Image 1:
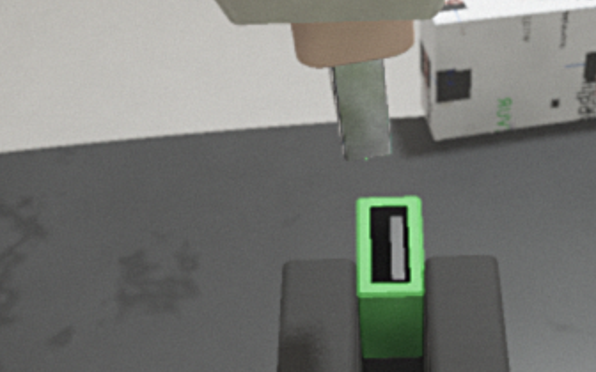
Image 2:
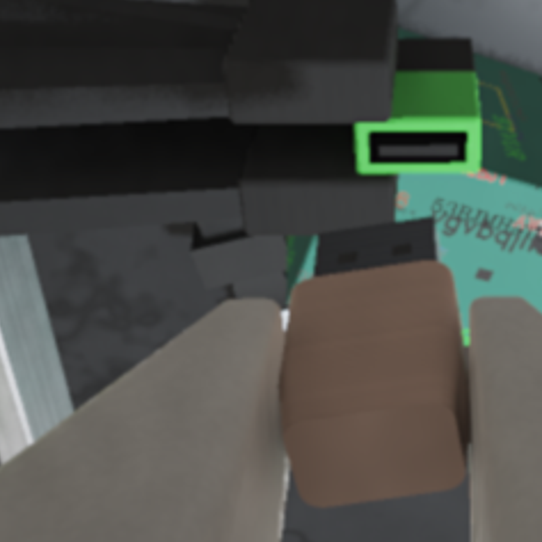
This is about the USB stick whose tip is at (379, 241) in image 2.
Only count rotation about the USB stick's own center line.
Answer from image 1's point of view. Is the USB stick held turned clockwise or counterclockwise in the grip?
counterclockwise
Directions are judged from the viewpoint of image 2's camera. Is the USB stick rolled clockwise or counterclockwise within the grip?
counterclockwise
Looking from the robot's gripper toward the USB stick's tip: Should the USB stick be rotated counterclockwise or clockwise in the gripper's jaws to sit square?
clockwise
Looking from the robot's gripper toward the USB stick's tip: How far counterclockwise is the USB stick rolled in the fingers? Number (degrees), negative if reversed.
9
